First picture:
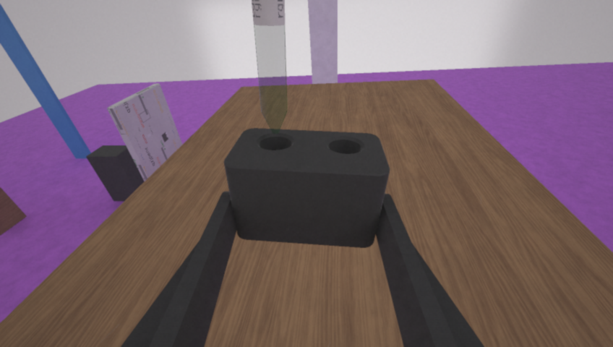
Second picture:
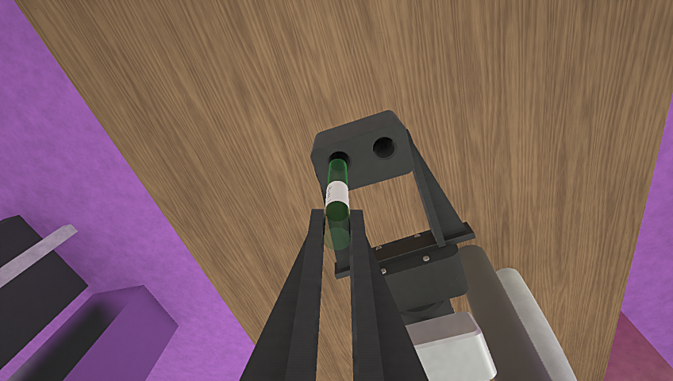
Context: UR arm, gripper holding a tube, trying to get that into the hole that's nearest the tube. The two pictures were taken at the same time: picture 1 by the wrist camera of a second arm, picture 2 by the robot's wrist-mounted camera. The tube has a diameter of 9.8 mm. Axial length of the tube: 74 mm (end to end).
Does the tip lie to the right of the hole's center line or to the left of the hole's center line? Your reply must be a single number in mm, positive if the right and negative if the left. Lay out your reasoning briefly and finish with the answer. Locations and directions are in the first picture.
Tip at (275, 132), hole at (275, 141)
Gap along the axis ≈ 2.8 mm
Pushed straight in, it lands at (275, 138)
Its miss has a component of 0.5 px to the right
Scale that way ≈ 2.56 px/mm
Offset = 0.5 / 2.56 = 0.2 mm
Answer: 0.2
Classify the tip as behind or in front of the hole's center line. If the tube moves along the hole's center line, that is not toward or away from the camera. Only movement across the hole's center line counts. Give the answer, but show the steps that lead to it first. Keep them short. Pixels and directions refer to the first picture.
The first picture: tip at (275, 132), hole at (275, 141)
The second picture: tip at (337, 161), hole at (339, 162)
Let g be the gap along the axis, d the offset away from the first picture's camera, and s the offset to the right in the first picture
s ≈ 0.2 mm
In the first picture it looks 3.4 mm out along the axis: 0.89 g + 0.45 d = 3.4
In the second picture it looks -0.6 mm out along the axis: 0.37 g - 0.81 d - 0.46 s = -0.6
Solving: g = 2.8 mm, d = 1.9 mm
Answer: Behind
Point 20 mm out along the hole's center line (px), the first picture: (272, 89)
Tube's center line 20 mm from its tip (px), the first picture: (272, 79)
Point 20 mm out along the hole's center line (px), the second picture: (339, 176)
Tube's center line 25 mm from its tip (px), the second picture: (337, 179)
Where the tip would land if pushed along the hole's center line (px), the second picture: (337, 159)
